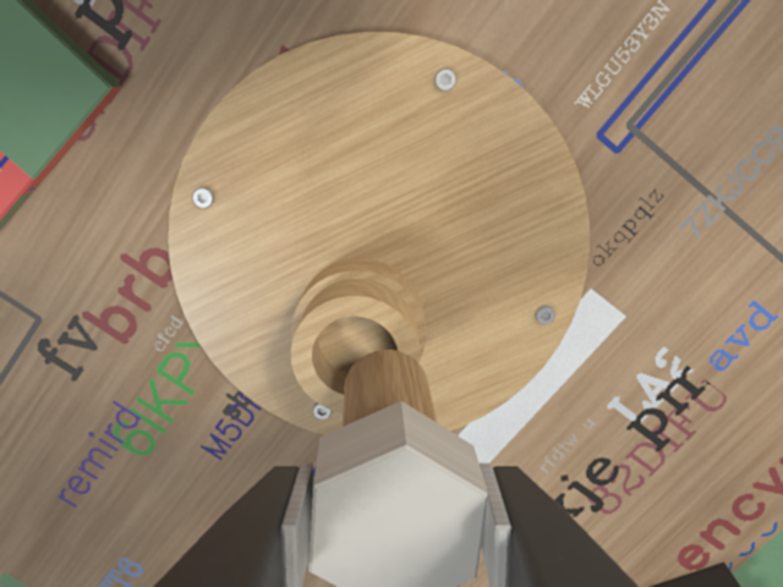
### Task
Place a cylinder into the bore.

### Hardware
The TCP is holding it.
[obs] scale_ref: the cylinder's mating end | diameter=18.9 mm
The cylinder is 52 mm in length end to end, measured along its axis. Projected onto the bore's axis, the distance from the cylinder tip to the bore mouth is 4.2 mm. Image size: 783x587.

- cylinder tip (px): [386, 388]
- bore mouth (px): [355, 357]
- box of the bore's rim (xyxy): [311, 316, 398, 396]
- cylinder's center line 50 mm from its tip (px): [397, 525]
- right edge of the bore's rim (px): [398, 360]
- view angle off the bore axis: 23°
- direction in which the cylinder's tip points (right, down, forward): [-0.05, -0.29, 0.95]
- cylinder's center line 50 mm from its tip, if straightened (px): [382, 530]
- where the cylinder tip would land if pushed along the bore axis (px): [386, 380]
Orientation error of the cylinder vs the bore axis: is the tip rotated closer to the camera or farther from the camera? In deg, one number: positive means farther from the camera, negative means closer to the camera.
1
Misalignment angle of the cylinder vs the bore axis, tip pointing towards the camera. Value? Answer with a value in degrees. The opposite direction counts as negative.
-1
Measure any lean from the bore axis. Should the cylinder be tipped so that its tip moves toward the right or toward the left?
Its tip should move toward the right.
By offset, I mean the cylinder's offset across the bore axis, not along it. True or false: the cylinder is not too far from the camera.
False
